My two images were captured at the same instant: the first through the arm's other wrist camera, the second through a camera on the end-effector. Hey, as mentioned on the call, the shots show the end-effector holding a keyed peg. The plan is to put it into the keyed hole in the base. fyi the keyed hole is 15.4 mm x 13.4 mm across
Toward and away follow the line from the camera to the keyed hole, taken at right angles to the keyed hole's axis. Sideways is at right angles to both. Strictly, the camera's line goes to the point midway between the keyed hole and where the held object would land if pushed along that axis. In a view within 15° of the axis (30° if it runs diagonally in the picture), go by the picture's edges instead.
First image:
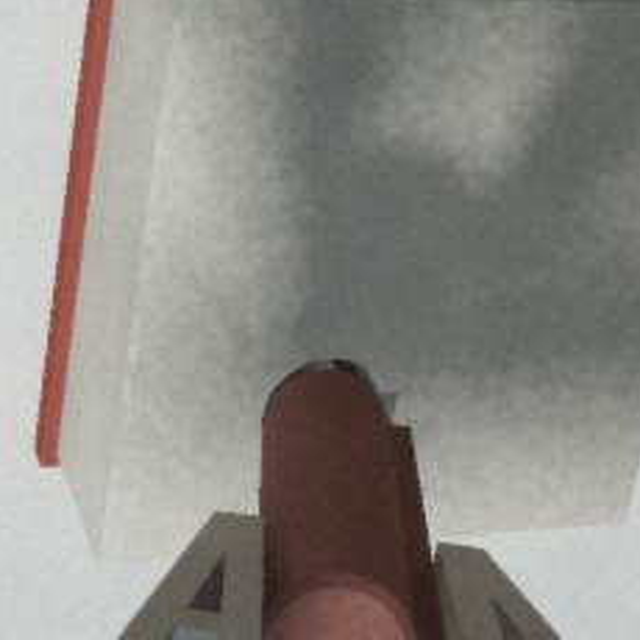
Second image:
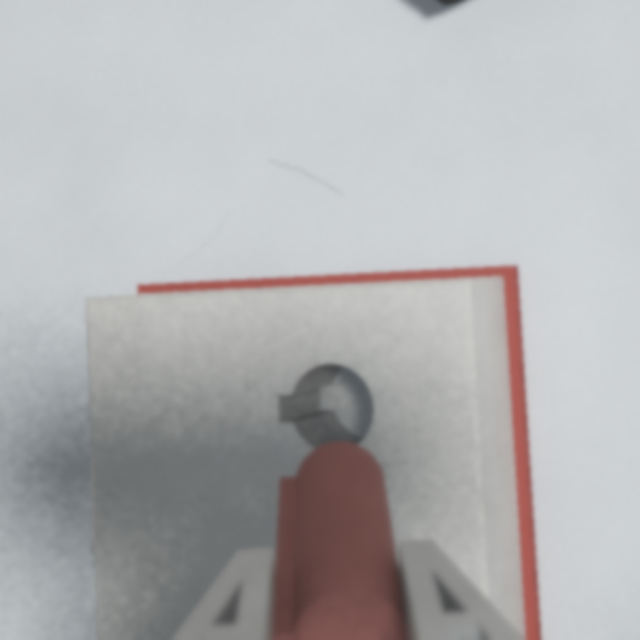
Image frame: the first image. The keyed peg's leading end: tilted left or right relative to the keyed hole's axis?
Right

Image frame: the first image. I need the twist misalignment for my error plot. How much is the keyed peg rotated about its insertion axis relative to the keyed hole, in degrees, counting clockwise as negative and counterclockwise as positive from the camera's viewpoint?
-2.0°

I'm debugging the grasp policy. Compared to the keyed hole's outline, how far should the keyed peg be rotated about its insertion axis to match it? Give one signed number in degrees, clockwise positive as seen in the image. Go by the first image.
-2.0°

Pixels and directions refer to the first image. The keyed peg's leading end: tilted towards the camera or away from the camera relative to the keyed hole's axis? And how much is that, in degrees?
22.0° away

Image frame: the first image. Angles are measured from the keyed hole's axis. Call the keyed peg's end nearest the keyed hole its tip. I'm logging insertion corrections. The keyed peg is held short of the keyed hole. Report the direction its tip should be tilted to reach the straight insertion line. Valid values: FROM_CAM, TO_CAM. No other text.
TO_CAM

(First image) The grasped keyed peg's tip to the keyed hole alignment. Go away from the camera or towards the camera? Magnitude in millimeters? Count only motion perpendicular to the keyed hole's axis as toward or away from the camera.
11 mm away

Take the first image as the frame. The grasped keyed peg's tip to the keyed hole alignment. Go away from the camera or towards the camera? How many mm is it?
11 mm away
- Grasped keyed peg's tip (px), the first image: [325, 427]
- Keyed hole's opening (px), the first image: [321, 412]
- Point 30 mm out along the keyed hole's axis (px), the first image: [424, 588]
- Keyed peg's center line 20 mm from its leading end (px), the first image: [328, 507]
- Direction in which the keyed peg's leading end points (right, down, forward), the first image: [0.00, -0.12, 0.99]
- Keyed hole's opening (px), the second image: [331, 408]
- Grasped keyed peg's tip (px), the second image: [339, 483]
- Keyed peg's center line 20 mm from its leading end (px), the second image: [343, 540]
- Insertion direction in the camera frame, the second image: [0.36, 0.07, 0.93]
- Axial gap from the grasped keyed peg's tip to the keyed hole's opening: 16 mm
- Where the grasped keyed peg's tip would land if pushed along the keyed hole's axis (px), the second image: [375, 467]
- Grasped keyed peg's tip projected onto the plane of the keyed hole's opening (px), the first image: [276, 344]

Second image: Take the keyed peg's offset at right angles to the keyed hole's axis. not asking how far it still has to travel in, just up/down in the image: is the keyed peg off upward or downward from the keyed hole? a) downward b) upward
a

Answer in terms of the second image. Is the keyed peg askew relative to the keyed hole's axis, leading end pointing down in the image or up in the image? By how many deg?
18.1° up

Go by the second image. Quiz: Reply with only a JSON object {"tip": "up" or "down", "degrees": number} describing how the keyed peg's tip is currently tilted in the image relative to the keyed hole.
{"tip": "up", "degrees": 18.1}
